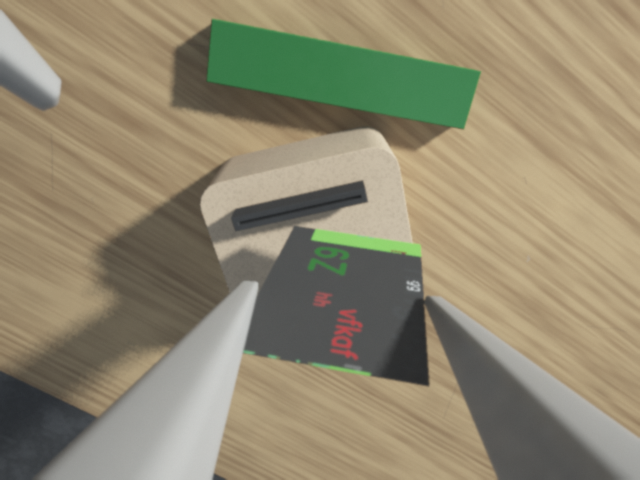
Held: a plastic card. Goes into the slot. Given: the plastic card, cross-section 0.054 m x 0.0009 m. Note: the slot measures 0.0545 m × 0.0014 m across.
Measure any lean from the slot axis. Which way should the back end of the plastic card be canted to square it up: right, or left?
It should be canted right.
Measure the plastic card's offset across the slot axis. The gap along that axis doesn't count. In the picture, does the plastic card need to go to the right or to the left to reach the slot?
It needs to go to the left.
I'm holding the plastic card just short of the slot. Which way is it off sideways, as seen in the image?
Right.
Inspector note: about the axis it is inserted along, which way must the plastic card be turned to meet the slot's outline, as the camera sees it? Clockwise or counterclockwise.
counterclockwise
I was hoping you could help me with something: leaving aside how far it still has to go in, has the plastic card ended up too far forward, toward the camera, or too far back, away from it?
back
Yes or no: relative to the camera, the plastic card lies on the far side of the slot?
Yes
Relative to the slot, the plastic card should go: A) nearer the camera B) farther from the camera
A
